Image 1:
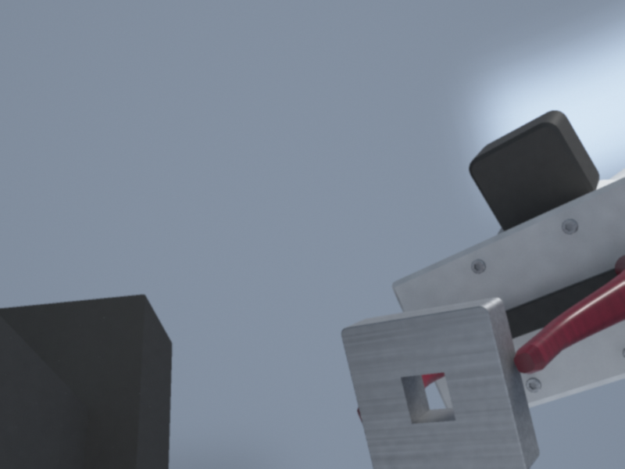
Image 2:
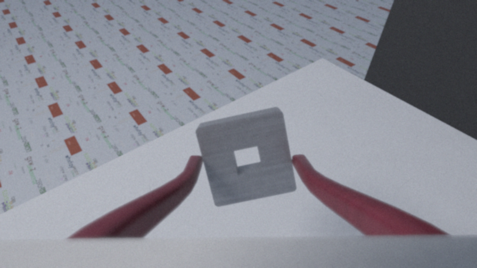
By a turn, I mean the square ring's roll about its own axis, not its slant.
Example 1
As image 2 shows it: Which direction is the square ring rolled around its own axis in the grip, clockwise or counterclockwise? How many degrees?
12 degrees counterclockwise
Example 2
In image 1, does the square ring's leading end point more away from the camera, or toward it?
Toward
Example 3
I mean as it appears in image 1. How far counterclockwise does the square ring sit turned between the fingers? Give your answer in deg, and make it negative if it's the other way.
-12
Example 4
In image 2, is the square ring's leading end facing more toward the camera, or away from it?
Away
